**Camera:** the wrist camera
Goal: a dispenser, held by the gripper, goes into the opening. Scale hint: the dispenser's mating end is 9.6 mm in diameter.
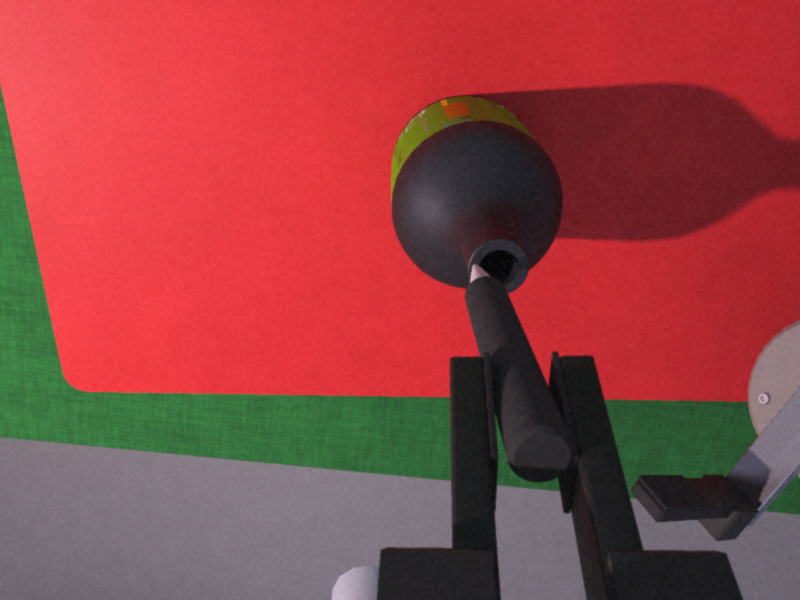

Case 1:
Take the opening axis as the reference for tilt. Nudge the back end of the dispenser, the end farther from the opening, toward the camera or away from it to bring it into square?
Away from it
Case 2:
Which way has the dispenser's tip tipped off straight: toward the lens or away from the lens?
Away from the lens, by 3.7°.
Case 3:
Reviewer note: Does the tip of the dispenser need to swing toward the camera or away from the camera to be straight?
The tip needs to swing 3.7° toward the camera.
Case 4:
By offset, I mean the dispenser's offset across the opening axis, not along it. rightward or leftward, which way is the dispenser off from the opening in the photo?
leftward
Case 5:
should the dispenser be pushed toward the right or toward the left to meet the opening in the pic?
toward the right
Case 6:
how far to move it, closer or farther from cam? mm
farther, 3.5 mm
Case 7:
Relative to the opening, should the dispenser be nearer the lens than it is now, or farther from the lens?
Farther
